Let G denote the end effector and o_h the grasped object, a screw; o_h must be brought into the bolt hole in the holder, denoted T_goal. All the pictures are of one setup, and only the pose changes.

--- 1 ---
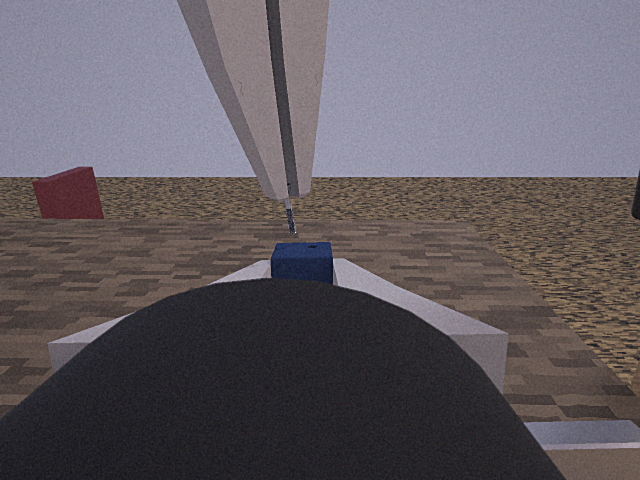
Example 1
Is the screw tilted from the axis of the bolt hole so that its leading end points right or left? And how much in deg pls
right, 7°

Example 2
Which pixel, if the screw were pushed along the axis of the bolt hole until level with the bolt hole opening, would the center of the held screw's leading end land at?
(293, 245)

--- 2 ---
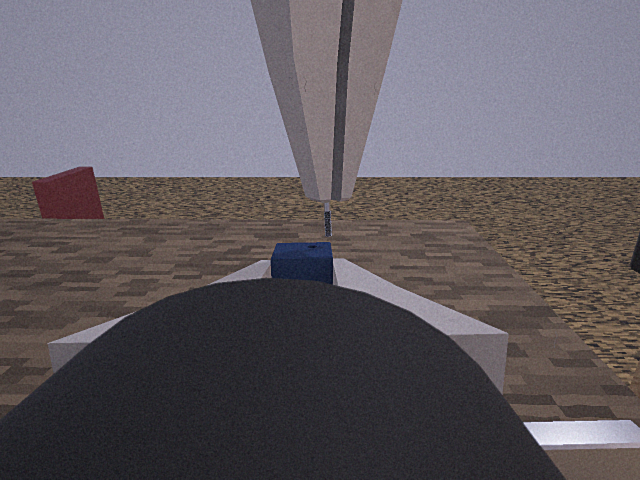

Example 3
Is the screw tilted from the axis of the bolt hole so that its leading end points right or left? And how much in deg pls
right, 2°

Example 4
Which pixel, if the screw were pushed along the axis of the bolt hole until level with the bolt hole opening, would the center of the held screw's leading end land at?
(328, 245)

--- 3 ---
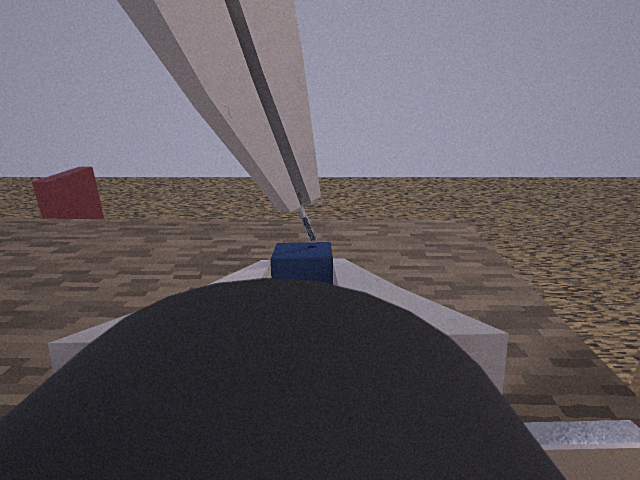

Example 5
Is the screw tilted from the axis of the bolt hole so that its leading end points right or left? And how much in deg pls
right, 21°

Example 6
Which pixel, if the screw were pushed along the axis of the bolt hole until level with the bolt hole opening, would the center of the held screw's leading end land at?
(313, 247)

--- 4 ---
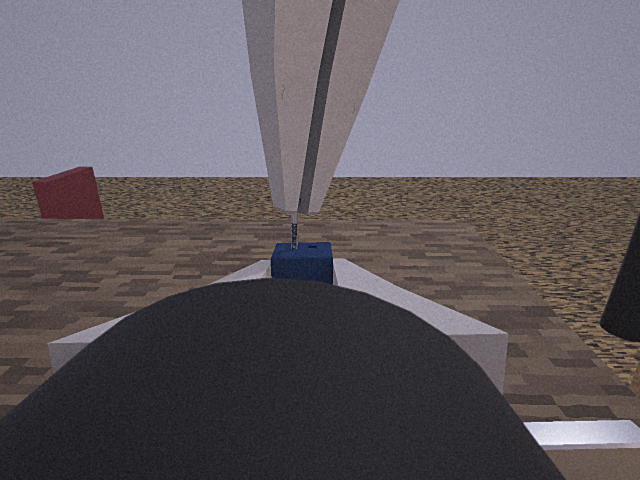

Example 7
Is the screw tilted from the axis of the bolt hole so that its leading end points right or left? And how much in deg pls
left, 3°

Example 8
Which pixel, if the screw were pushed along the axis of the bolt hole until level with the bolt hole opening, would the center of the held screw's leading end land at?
(294, 248)

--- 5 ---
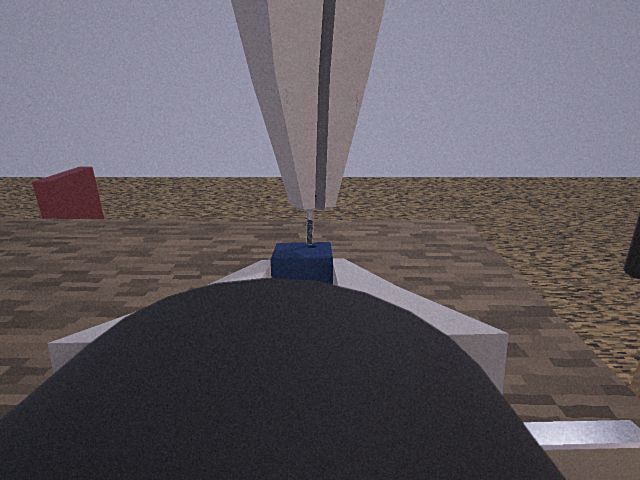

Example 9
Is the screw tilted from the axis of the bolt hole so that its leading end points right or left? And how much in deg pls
left, 3°

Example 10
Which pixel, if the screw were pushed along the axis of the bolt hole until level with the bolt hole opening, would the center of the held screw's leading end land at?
(309, 245)

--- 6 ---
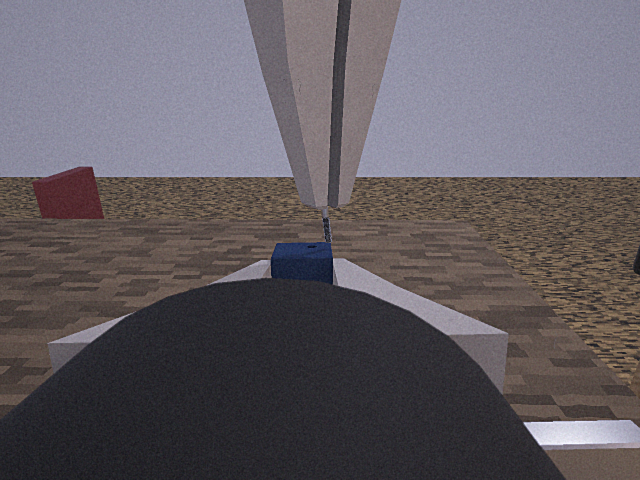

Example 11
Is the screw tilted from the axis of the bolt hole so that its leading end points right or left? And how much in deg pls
right, 6°

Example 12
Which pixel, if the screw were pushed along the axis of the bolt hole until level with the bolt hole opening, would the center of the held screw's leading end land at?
(328, 248)

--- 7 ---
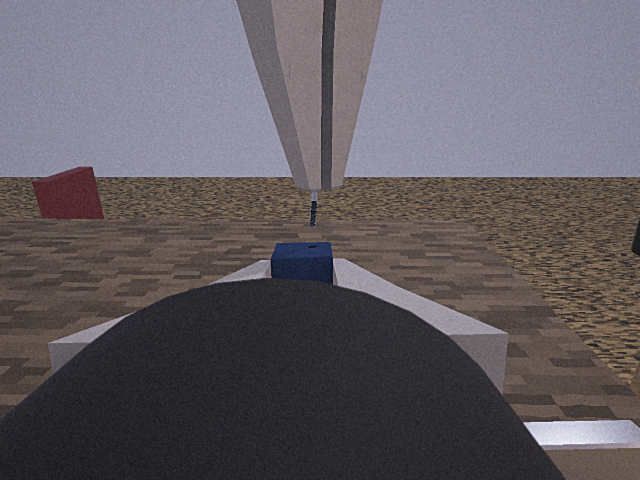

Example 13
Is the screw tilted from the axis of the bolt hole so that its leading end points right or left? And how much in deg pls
left, 6°

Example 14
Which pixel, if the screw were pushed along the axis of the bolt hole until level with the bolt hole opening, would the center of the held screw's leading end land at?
(312, 246)

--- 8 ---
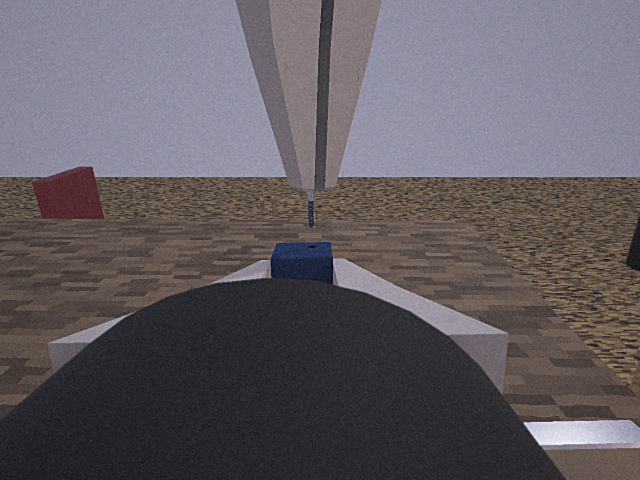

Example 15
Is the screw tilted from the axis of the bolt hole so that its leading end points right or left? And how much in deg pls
0°

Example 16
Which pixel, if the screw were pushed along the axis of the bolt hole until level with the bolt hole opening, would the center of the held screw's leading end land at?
(311, 246)
